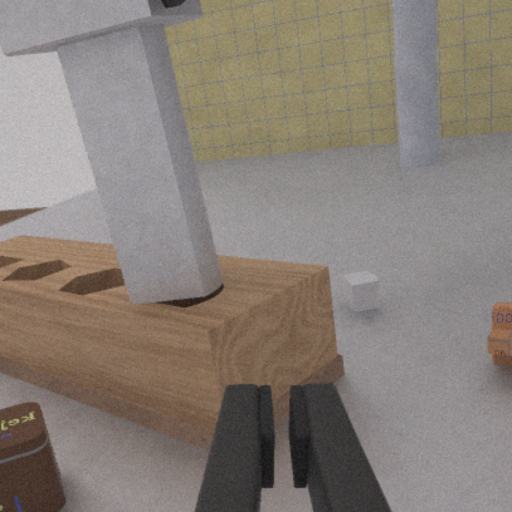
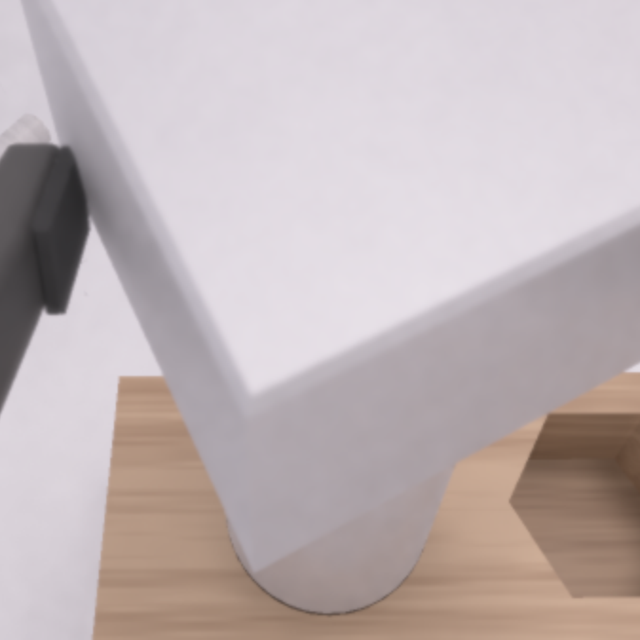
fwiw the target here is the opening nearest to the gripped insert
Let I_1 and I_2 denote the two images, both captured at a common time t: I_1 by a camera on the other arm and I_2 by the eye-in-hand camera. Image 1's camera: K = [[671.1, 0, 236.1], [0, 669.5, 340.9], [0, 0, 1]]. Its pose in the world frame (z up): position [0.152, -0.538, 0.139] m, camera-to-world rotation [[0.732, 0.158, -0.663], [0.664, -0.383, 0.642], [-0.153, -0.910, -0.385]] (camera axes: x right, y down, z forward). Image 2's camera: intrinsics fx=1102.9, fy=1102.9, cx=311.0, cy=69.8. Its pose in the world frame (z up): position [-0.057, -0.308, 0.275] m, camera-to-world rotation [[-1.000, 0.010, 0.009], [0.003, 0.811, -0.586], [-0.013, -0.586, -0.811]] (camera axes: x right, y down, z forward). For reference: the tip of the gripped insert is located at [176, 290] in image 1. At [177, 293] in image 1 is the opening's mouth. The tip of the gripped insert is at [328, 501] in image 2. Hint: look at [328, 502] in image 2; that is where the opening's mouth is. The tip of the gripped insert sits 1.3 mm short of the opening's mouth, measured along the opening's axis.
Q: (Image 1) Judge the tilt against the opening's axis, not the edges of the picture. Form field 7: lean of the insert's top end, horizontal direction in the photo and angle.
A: Left, 3°

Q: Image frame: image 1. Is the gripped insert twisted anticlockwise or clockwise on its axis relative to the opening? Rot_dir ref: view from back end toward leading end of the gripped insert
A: Anticlockwise
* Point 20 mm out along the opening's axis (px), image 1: [168, 247]
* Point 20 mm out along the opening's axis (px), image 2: [328, 472]
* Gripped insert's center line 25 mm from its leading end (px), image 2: [333, 457]
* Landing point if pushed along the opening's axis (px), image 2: [328, 503]
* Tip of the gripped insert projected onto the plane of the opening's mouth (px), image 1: [177, 293]
